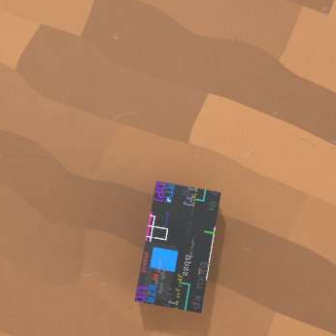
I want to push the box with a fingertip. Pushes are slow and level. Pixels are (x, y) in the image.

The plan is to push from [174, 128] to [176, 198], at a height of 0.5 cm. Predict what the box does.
It slides along with almost no turn.
